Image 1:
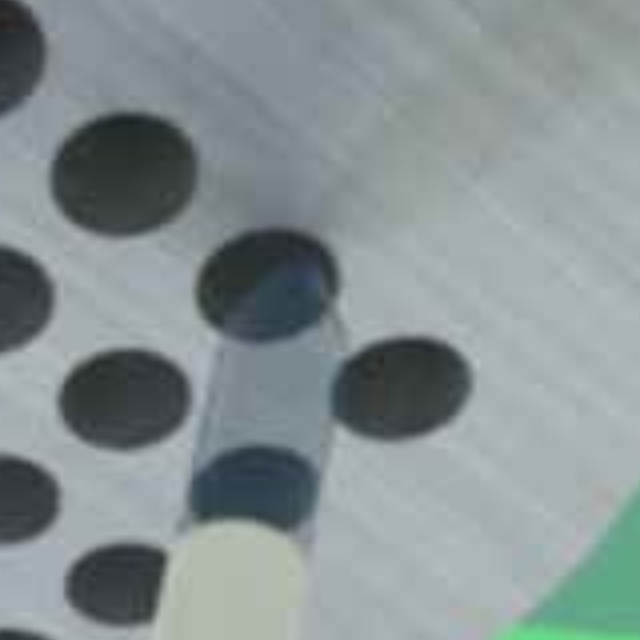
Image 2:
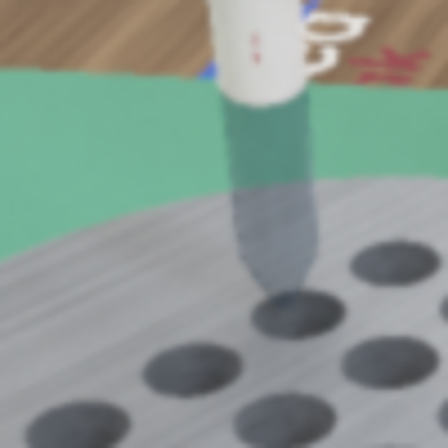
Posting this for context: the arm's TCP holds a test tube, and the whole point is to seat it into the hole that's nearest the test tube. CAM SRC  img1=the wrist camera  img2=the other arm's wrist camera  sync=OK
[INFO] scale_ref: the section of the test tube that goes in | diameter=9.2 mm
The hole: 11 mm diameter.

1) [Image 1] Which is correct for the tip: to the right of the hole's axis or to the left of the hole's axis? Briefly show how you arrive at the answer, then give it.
Tip at (298, 268), hole at (267, 287)
Gap along the axis ≈ 0.3 mm
Pushed straight in, it lands at (298, 266)
Its miss has a component of 32.3 px to the right
Scale that way ≈ 13.61 px/mm
Offset = 32.3 / 13.61 = 2.4 mm
Answer: Right

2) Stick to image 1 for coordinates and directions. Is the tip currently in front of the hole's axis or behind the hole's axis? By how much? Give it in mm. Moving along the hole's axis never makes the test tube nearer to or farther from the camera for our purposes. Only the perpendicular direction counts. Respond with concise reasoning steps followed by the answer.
Image 1: tip at (298, 268), hole at (267, 287)
Image 2: tip at (283, 302), hole at (298, 314)
Let g be the gap along the axis, d the offset away from image 1's camera, and s the offset to the right in image 1
s ≈ 2.4 mm
In image 1 it looks -1.1 mm out along the axis: 0.63 g + 0.78 d - 0.01 s = -1.1
In image 2 it looks 1.5 mm out along the axis: 0.85 g - 0.02 d + 0.52 s = 1.5
Solving: g = 0.3 mm, d = -1.6 mm
Answer: 1.6 mm in front

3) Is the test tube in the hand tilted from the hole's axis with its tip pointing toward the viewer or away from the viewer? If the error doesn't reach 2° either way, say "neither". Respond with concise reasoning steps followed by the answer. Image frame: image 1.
If it were straight, the test tube would be seen about 39° from end-on
It's seen about 40° from end-on
Its back end leans 40 - 39 = 1° away from the viewer, so its tip points toward the viewer
Answer: neither
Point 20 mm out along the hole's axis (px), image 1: (273, 468)
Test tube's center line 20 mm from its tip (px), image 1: (261, 454)
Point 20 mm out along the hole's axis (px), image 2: (285, 160)
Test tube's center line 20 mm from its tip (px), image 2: (270, 164)
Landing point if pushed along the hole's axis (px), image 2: (283, 304)

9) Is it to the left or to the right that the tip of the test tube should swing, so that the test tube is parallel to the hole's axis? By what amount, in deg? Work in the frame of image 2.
0°
